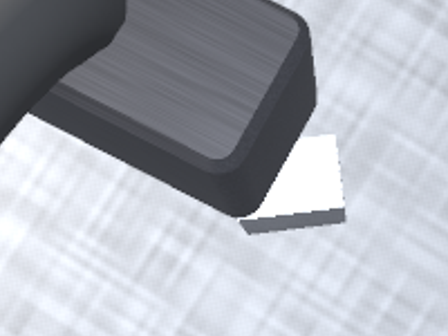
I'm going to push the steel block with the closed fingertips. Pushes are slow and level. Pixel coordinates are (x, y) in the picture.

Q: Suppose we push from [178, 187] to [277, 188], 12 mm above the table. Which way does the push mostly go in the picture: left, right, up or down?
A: right

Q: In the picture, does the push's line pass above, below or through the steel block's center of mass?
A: Through it

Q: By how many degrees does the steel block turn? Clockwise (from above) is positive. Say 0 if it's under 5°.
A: 0
